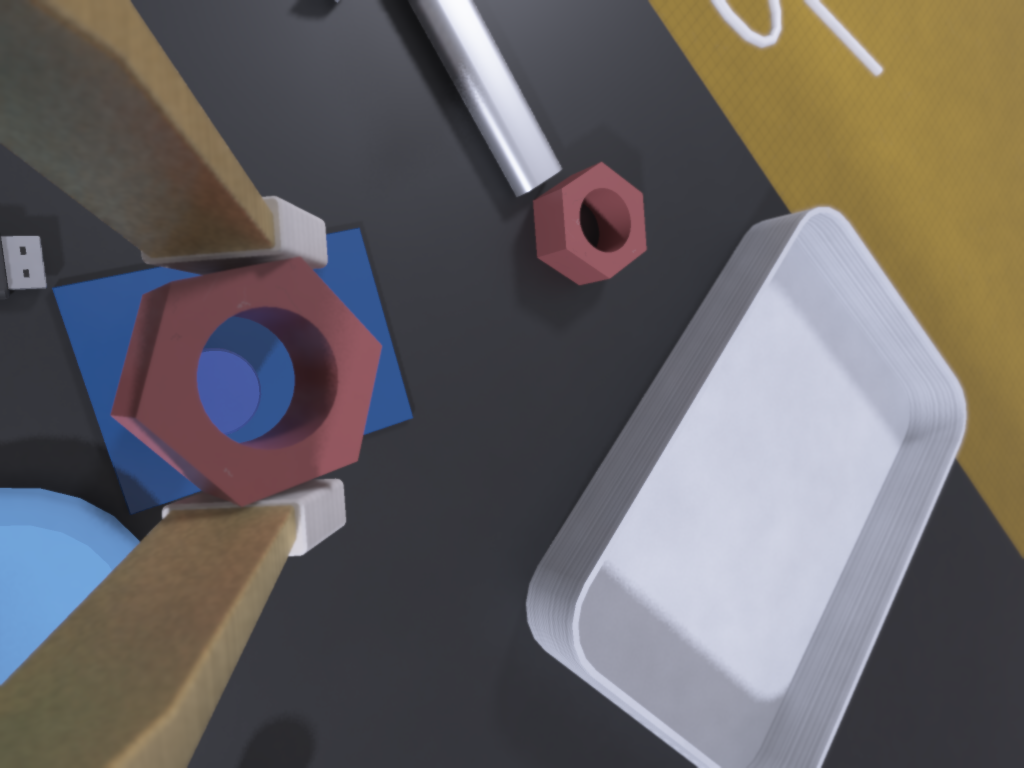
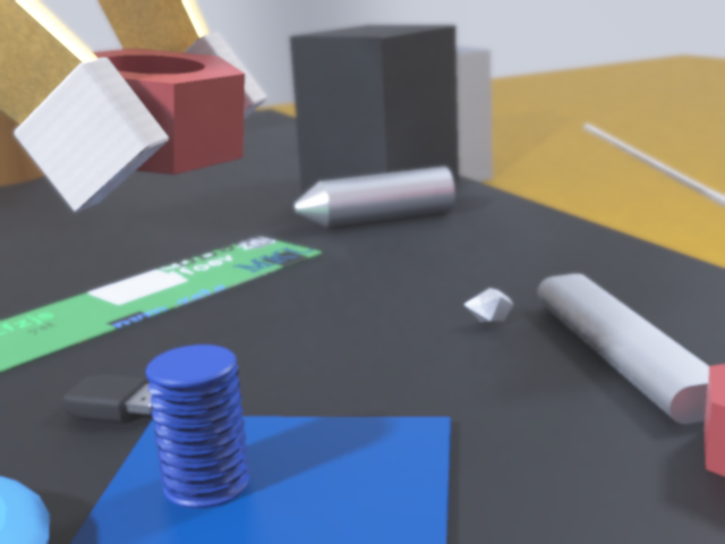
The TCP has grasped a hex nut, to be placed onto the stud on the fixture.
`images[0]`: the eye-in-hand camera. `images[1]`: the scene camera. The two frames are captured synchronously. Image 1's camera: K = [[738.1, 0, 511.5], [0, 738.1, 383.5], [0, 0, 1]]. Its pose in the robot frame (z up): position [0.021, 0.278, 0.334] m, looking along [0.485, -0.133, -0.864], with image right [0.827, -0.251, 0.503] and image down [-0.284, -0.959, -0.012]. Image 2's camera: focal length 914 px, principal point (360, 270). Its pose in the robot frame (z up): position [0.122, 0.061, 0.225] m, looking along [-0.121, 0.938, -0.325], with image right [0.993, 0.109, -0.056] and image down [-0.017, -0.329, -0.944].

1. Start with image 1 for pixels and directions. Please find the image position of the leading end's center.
(233, 379)
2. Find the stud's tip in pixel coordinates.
(216, 392)
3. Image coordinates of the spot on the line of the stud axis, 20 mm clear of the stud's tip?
(229, 392)
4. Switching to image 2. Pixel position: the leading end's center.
(152, 149)
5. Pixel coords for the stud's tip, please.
(191, 362)
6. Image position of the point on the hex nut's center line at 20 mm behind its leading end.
(152, 65)
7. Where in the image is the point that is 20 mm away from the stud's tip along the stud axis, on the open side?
(182, 289)
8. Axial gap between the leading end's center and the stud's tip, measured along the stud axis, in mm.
55.0 mm
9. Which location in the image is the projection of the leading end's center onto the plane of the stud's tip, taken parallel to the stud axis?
(180, 356)
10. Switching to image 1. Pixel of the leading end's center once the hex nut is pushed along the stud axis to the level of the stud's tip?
(195, 383)
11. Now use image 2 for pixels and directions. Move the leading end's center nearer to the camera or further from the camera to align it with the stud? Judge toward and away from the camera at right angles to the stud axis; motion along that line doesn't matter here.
Nearer
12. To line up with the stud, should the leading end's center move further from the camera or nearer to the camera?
Nearer
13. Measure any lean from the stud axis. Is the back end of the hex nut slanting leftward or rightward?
It slants rightward.
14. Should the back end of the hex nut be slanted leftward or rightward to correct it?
It should be slanted leftward.
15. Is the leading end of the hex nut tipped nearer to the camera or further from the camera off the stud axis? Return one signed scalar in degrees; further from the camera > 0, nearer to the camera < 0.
4.9
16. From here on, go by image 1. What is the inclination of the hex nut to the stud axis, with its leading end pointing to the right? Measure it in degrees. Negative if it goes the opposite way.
-8.3
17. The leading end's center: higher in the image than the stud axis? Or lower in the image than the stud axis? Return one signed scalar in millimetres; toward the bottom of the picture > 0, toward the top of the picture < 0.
-2.3
